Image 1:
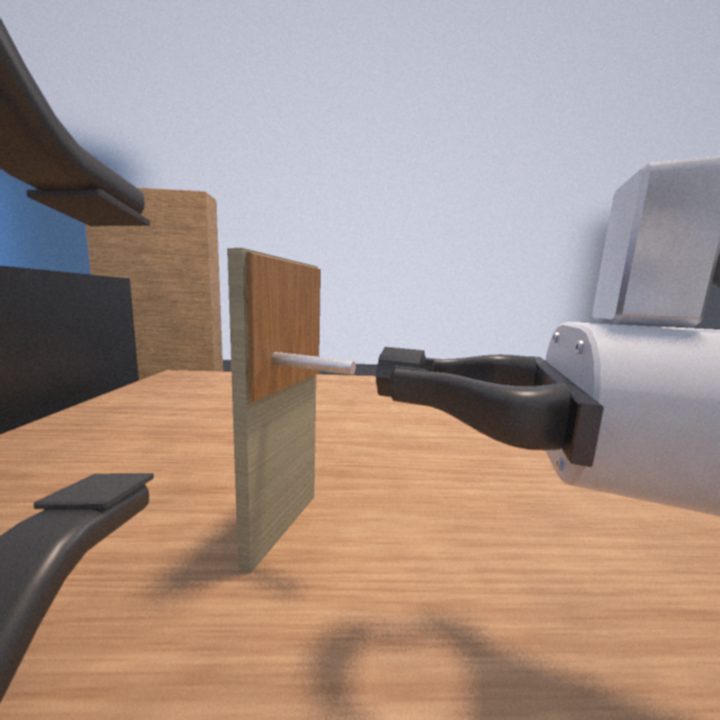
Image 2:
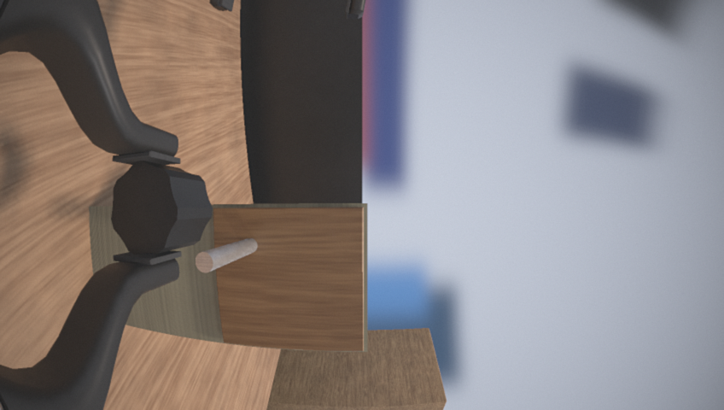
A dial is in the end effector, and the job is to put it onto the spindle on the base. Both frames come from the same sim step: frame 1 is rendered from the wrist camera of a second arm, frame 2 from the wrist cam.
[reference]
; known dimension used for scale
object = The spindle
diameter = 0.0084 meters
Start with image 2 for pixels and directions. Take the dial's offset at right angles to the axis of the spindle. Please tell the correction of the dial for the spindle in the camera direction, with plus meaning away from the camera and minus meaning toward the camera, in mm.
+9.1 mm
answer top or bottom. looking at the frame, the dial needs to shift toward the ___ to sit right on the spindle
bottom
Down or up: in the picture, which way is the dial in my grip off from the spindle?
up
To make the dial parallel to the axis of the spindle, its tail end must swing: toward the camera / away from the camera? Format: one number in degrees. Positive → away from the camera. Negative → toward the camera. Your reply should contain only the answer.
0
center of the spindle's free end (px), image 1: (353, 367)
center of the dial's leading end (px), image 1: (382, 371)
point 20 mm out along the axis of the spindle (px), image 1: (385, 371)
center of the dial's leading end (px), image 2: (179, 208)
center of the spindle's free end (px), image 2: (204, 262)
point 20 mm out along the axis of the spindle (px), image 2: (177, 272)
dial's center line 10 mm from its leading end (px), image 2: (161, 208)
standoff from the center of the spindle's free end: 24.4 mm
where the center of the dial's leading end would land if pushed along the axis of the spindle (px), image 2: (213, 207)
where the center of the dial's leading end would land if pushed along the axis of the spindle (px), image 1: (338, 365)
